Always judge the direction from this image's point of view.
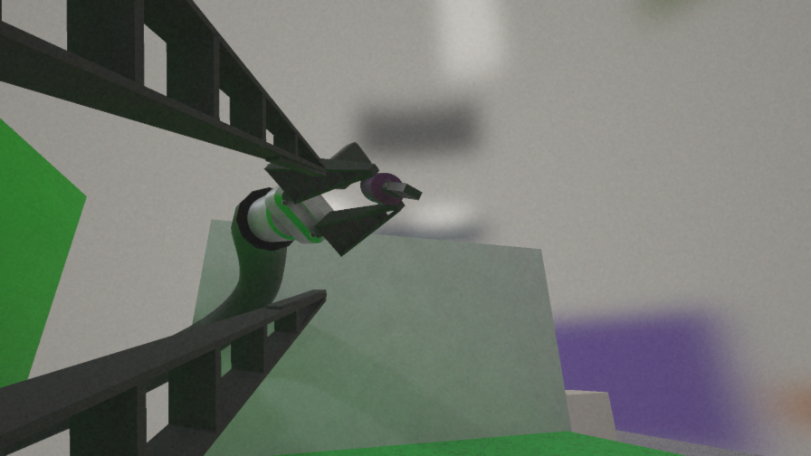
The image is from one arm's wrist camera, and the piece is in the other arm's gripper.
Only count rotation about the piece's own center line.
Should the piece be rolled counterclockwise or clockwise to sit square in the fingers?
clockwise
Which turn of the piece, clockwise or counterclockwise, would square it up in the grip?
clockwise
